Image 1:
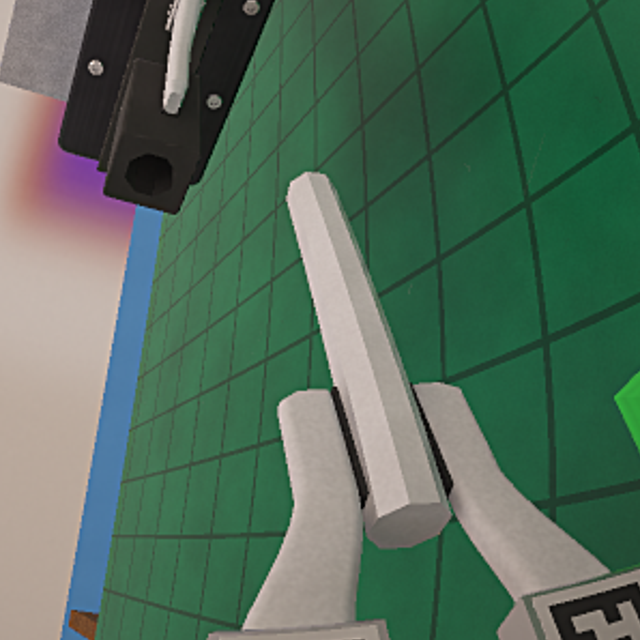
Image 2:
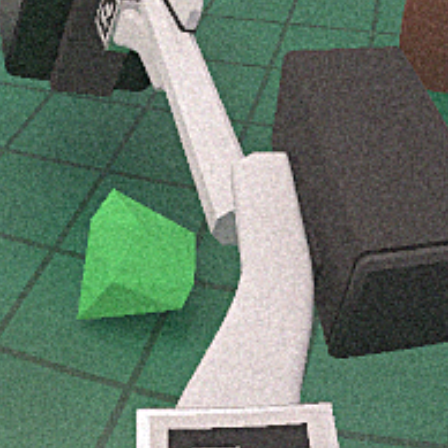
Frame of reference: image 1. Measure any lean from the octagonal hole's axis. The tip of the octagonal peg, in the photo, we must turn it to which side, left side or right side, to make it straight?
right
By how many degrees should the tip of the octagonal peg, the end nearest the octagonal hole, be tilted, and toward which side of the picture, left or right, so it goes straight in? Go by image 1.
2° to the right
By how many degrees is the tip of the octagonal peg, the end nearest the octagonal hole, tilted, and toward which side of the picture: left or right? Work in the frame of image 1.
2° to the left
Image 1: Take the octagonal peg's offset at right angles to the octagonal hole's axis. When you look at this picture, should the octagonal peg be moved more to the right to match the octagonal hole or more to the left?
left
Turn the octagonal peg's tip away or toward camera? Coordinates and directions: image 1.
toward
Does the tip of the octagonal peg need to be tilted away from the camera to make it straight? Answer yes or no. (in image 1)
no
